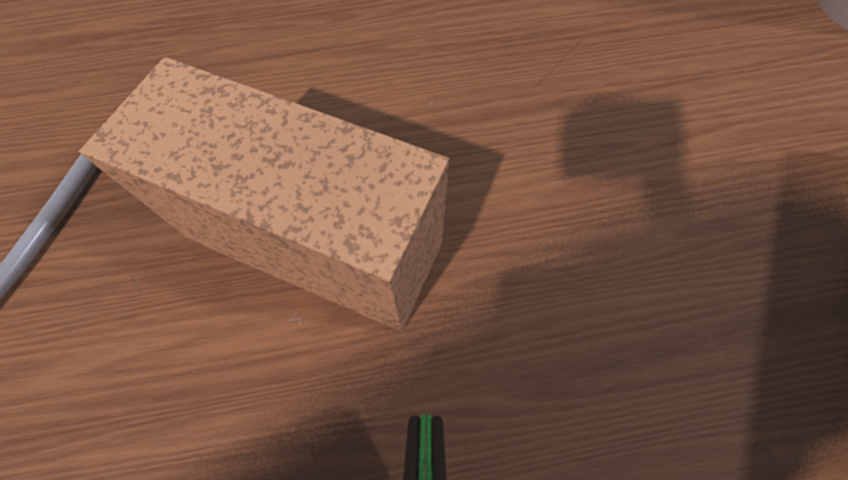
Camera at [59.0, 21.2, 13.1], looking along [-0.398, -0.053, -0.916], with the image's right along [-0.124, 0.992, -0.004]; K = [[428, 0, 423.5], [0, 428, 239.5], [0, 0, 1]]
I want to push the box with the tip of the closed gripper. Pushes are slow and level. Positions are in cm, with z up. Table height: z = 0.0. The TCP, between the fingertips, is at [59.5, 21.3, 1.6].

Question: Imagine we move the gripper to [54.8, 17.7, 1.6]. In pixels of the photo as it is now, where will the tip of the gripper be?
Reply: [320, 254]

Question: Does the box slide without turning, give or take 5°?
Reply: No

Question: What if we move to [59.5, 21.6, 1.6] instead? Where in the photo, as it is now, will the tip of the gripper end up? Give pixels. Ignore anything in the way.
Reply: [438, 453]

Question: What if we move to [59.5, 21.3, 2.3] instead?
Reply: [425, 452]
